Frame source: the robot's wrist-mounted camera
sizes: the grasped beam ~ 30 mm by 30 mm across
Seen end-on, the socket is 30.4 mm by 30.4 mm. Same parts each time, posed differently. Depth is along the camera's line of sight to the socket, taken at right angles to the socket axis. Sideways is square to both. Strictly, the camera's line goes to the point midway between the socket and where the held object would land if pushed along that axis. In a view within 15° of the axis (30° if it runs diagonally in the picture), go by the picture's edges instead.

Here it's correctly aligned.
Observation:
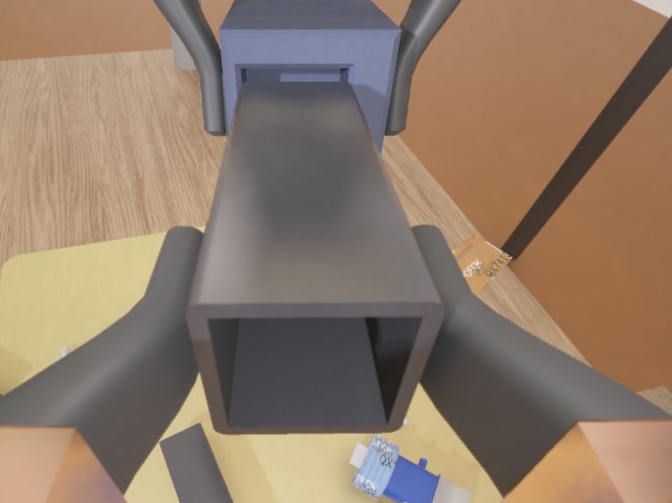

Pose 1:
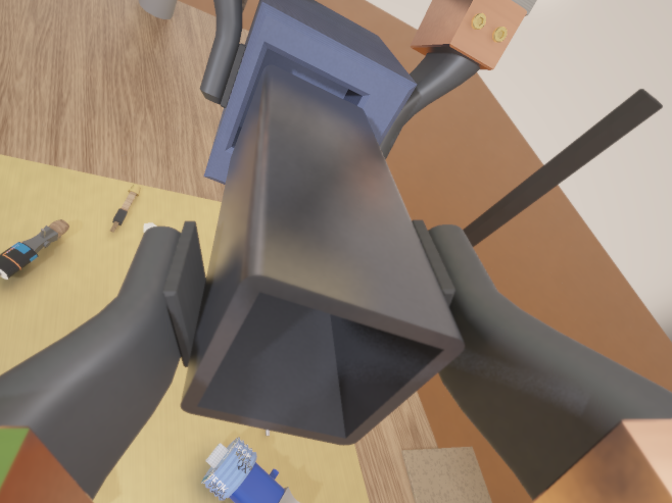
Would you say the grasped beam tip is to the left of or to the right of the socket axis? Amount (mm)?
0.0 mm

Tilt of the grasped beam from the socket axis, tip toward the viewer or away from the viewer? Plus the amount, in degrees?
0°

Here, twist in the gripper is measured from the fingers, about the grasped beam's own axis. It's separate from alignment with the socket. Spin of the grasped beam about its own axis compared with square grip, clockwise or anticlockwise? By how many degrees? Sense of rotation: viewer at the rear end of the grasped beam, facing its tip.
clockwise, 24°

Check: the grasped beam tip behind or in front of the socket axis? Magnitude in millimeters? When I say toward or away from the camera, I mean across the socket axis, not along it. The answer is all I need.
in front, 0.1 mm

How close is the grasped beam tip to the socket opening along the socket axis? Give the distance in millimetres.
11.4 mm

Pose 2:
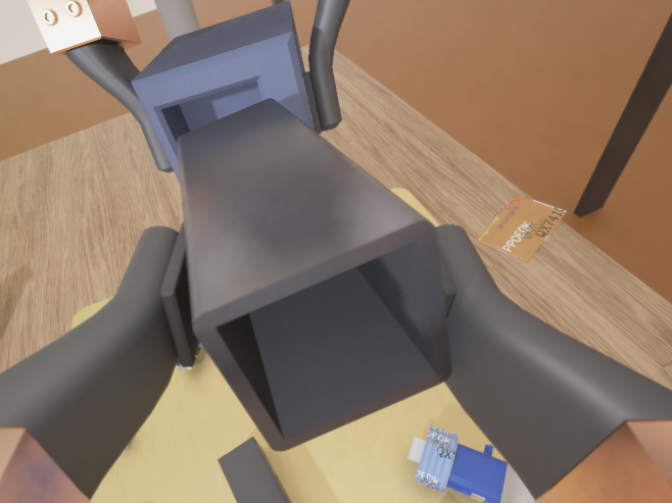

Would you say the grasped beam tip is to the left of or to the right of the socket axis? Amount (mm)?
right, 7.0 mm

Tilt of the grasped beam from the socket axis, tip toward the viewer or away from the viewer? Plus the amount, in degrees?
away, 11°

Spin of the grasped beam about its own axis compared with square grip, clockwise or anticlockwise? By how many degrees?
anticlockwise, 19°

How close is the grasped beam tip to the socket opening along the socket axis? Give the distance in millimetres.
13.9 mm

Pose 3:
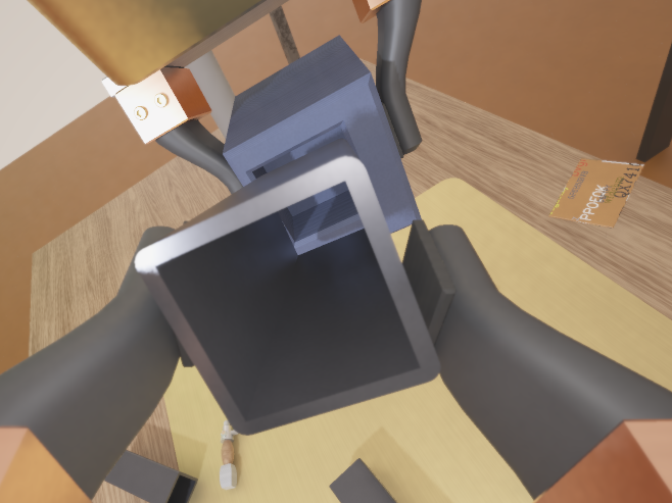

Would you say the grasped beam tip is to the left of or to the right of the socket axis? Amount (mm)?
0.0 mm

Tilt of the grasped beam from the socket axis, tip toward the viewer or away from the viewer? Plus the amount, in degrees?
away, 20°

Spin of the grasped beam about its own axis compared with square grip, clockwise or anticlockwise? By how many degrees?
anticlockwise, 25°

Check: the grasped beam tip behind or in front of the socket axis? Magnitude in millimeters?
in front, 0.1 mm

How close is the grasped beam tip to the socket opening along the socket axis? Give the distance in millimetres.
8.8 mm

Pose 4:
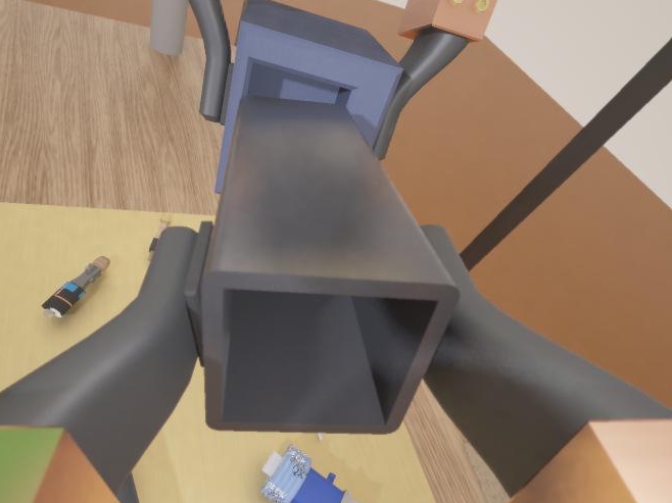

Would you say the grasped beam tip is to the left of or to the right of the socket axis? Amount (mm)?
left, 0.9 mm

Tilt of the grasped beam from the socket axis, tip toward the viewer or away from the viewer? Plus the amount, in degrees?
away, 3°

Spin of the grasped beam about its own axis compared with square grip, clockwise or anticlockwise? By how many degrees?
clockwise, 6°

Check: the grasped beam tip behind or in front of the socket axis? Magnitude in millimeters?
behind, 2.0 mm

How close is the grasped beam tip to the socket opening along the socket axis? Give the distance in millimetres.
15.3 mm

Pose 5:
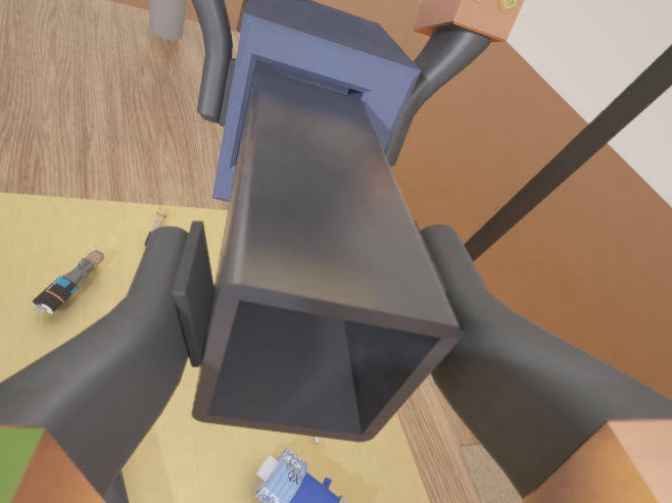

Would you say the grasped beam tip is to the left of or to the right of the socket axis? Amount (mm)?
0.0 mm

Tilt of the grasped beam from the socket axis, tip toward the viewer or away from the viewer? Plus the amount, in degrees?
0°

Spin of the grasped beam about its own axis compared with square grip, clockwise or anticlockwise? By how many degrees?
clockwise, 16°

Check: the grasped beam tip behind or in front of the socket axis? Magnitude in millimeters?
0.0 mm

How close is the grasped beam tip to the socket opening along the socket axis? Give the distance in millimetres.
4.2 mm

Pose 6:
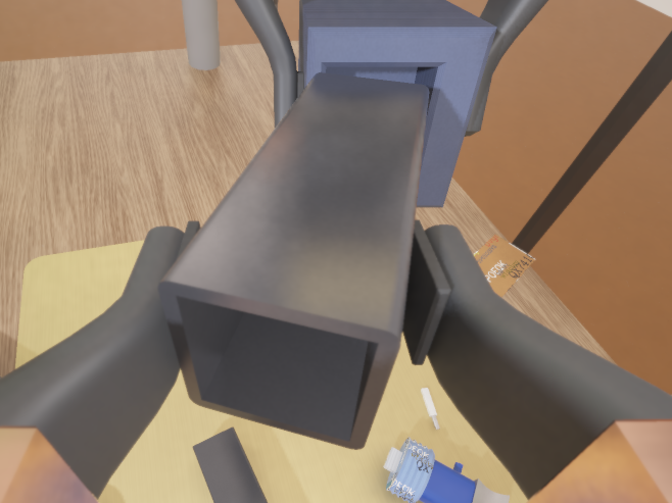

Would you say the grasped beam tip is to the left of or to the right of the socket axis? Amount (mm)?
left, 4.5 mm

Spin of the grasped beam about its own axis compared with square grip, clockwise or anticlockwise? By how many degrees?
clockwise, 1°

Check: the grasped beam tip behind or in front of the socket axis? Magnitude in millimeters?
in front, 2.7 mm

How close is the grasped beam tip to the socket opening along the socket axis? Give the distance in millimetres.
8.5 mm

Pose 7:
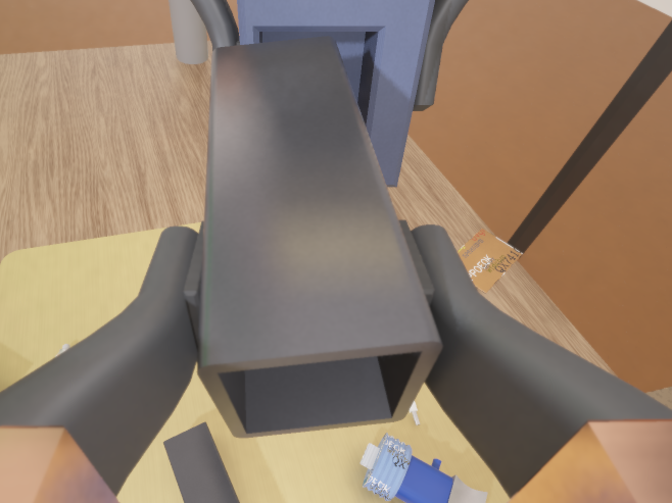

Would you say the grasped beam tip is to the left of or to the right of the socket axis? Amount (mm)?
left, 10.4 mm

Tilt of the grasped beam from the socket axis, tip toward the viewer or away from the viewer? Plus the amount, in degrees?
toward, 12°

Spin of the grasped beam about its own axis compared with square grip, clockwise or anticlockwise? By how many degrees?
anticlockwise, 4°

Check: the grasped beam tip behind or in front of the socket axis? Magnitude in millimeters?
in front, 1.8 mm

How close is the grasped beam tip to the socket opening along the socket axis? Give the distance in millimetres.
6.7 mm
